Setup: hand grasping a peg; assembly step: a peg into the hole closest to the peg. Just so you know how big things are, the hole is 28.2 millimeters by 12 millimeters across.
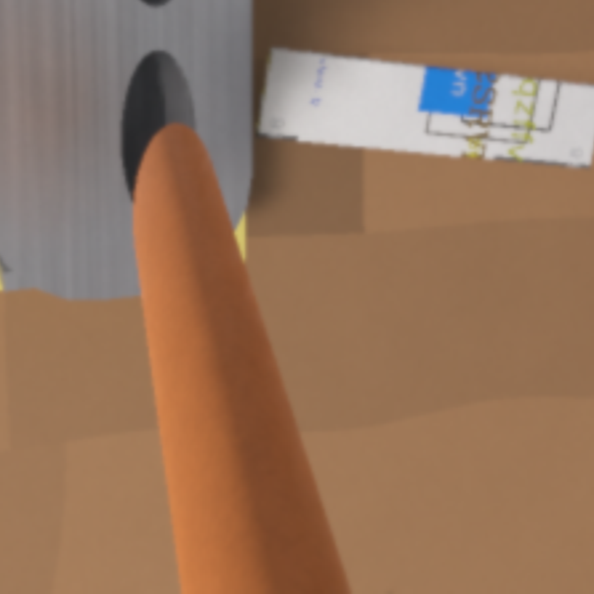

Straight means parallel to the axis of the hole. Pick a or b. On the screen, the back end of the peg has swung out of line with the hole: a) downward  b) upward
a

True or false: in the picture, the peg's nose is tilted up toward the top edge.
True

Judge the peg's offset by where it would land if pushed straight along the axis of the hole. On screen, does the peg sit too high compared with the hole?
No

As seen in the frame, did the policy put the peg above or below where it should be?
Below

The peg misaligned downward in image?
Yes

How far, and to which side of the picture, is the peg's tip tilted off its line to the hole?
12° to the right

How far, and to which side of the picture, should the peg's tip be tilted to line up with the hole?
12° to the left

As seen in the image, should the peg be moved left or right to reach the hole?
Right
